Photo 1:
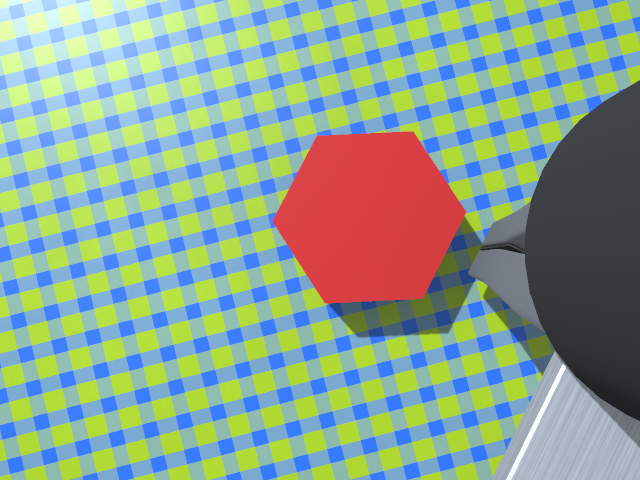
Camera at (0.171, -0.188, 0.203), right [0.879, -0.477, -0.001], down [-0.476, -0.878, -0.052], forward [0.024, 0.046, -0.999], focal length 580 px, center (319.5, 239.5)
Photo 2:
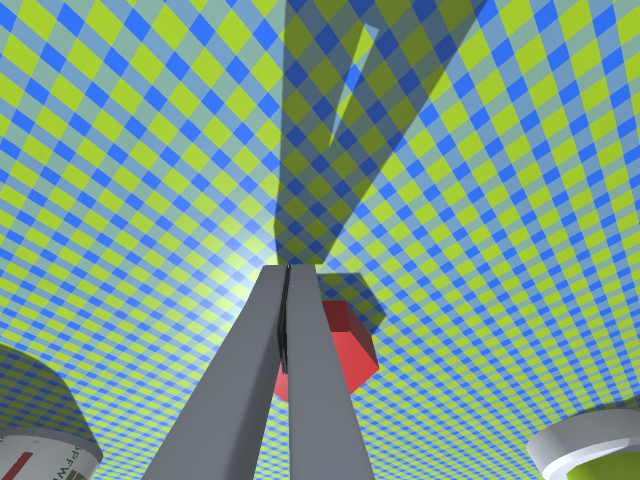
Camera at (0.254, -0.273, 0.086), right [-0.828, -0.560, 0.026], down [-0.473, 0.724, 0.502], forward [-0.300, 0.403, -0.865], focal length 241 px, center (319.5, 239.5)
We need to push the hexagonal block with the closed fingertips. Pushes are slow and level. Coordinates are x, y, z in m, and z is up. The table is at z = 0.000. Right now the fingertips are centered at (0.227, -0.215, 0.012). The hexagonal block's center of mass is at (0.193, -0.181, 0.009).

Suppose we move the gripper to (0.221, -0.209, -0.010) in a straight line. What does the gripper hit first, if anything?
The table
